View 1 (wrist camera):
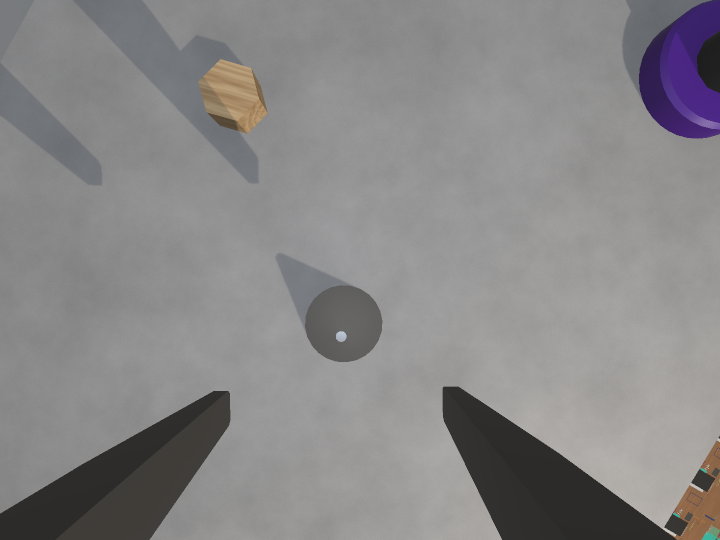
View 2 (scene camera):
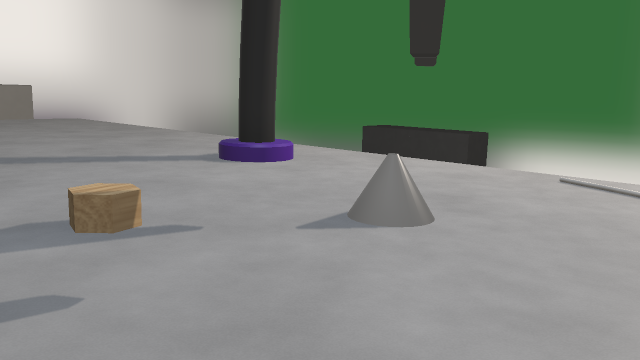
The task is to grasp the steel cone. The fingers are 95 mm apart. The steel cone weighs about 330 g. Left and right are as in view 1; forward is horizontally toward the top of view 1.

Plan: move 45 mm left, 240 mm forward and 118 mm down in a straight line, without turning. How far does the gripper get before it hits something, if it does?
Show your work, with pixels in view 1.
Path of the gripper's tip: (336, 404) to (287, 38)
Height above the table: 102 mm to -16 mm
After 184 mm, a finger hits the hexagonal block at (227, 118).
Answer: About 184 mm
